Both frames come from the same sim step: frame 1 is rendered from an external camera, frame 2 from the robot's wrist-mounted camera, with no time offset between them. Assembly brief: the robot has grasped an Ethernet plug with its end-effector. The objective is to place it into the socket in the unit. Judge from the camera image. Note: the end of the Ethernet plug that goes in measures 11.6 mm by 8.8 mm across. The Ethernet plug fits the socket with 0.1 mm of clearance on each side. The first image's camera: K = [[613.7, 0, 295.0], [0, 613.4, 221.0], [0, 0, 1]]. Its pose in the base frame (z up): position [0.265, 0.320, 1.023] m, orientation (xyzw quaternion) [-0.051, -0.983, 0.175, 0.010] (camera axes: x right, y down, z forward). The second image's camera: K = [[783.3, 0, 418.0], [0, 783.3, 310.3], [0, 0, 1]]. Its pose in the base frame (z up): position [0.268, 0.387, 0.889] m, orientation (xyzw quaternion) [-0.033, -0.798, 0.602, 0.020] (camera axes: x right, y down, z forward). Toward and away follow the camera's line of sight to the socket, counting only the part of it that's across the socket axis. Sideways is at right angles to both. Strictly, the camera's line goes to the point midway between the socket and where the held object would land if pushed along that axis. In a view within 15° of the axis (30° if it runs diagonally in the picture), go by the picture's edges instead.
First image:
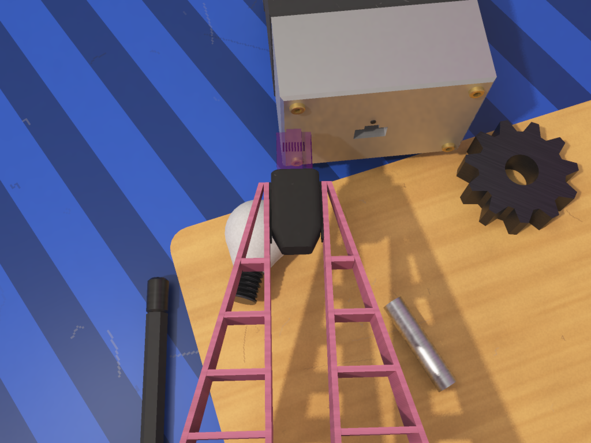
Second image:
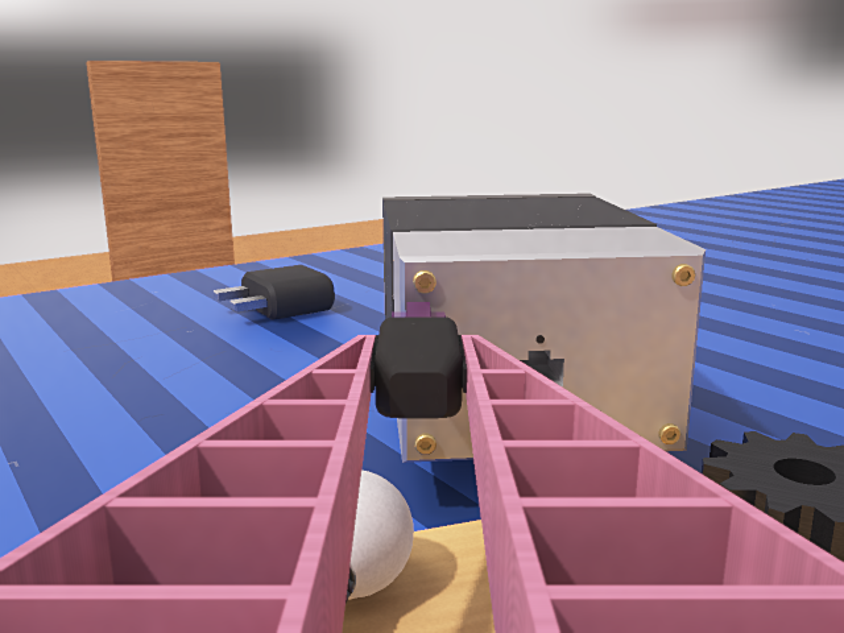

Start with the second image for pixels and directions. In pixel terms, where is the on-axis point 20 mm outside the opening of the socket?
(560, 406)
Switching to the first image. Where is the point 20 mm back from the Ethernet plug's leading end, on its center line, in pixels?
(295, 190)
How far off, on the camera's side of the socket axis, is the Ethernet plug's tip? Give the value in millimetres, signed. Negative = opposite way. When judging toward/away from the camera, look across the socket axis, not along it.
17.9
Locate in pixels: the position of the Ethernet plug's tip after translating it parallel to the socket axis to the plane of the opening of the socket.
(291, 120)
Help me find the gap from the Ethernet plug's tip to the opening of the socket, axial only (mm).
6.1
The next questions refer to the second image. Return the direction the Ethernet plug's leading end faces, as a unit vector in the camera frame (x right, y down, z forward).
[0.00, -0.27, 0.96]
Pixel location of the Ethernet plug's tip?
(418, 326)
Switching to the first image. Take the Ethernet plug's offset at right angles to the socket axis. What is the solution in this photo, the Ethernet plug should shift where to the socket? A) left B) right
B
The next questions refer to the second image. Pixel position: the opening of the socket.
(538, 373)
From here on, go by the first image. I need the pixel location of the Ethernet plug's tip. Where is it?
(293, 136)
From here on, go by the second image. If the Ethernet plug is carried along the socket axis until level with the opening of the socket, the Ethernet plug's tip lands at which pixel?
(416, 318)
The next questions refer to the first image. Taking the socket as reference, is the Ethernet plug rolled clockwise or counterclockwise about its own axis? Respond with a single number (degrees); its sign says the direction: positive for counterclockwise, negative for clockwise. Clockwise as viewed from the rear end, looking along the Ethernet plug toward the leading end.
0
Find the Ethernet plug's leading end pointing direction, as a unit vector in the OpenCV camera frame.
[-0.03, -0.94, 0.35]
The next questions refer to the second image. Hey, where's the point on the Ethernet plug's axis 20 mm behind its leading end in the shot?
(418, 356)
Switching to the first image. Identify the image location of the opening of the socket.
(370, 133)
